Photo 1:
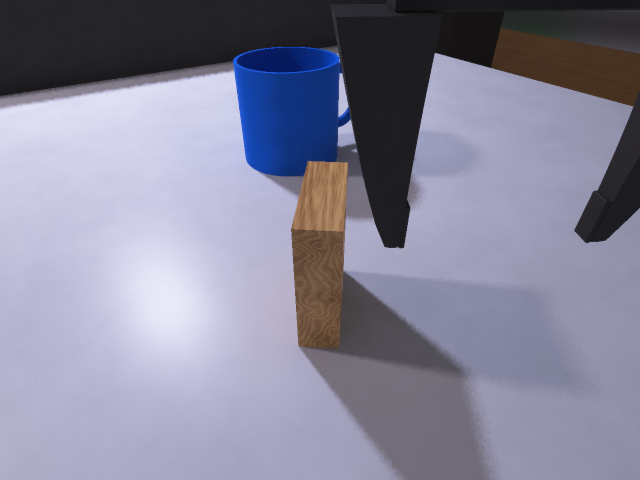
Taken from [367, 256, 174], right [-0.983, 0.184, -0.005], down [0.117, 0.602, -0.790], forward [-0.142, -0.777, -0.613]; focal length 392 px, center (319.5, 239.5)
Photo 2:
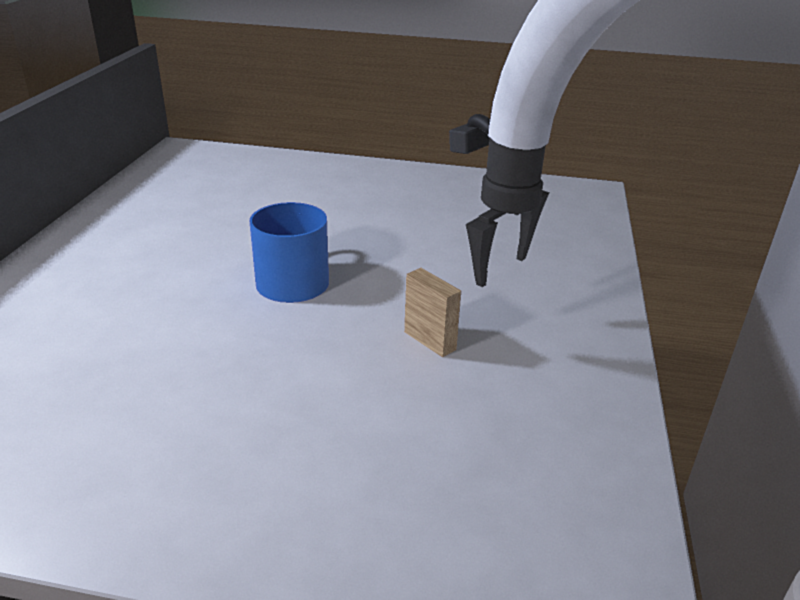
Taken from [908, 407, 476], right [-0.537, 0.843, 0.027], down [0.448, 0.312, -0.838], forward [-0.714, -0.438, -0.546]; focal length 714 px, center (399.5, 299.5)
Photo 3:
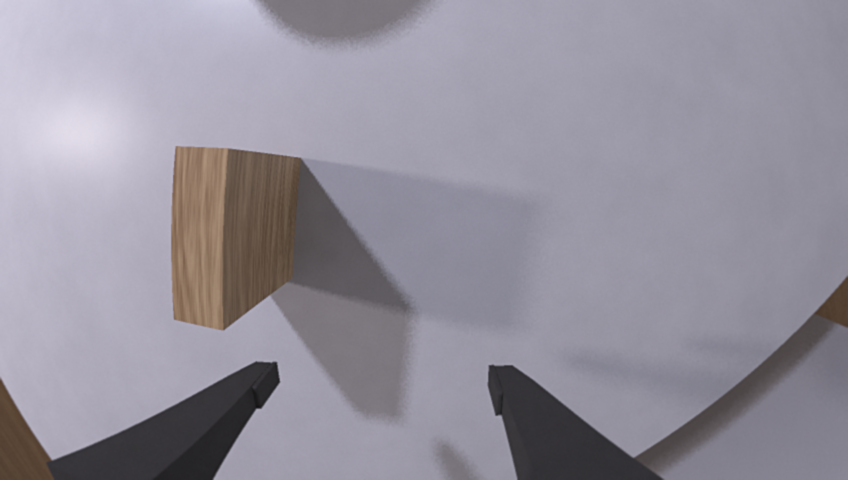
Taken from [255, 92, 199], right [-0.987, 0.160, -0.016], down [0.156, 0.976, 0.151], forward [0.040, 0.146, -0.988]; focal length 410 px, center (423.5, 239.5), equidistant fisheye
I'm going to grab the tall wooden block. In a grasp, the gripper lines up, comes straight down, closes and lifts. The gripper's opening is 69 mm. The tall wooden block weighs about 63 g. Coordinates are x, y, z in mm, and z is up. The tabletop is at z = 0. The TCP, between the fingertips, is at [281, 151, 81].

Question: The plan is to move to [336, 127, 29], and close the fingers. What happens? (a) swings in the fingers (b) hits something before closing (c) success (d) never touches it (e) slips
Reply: c

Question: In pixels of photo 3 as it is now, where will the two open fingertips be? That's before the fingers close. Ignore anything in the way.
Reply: [205, 286] and [340, 288]

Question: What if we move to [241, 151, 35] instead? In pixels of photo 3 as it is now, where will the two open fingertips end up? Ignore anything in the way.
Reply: [405, 313] and [564, 309]

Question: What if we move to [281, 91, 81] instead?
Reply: [238, 196] and [462, 189]
